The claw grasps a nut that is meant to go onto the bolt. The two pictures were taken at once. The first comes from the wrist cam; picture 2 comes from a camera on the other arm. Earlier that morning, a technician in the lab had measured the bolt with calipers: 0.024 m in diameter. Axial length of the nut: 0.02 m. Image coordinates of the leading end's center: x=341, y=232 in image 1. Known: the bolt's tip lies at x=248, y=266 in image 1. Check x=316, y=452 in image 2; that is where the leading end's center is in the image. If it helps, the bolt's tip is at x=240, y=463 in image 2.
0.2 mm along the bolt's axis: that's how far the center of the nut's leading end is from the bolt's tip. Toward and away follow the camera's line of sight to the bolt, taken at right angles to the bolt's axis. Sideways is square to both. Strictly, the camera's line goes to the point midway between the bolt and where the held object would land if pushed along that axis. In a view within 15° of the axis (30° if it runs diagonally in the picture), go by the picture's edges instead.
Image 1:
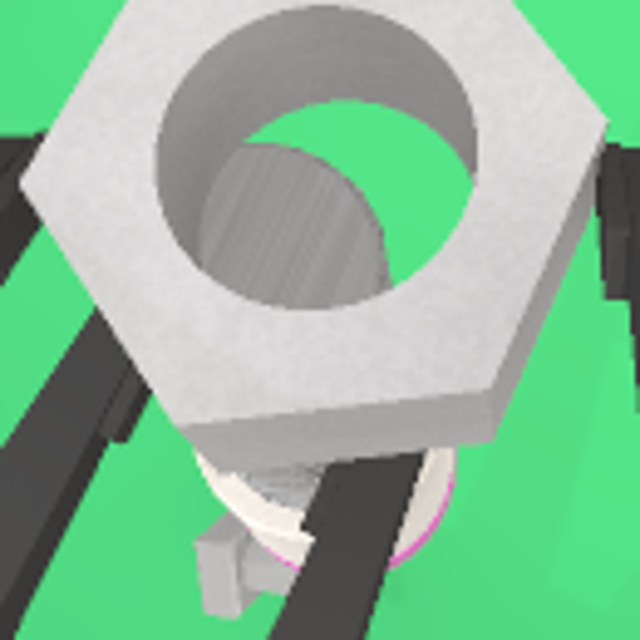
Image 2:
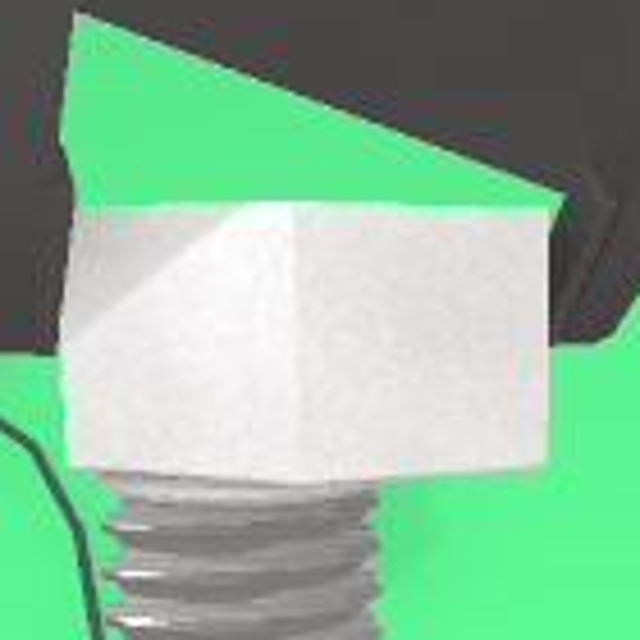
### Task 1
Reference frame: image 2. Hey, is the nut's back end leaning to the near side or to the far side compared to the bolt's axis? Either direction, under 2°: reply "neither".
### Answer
neither
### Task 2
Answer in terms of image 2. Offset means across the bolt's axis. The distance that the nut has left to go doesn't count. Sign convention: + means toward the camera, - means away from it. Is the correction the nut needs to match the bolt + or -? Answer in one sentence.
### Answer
The correction is +.
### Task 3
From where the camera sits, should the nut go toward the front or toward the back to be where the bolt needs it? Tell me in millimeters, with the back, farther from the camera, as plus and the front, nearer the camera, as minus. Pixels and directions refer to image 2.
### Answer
-5.3 mm
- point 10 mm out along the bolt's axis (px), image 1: x=230, y=232
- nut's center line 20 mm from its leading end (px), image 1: x=317, y=153
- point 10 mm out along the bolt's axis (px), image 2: x=237, y=342
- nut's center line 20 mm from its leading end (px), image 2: x=312, y=218
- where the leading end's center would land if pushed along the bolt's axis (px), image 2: x=316, y=455
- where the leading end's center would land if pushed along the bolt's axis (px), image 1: x=341, y=233
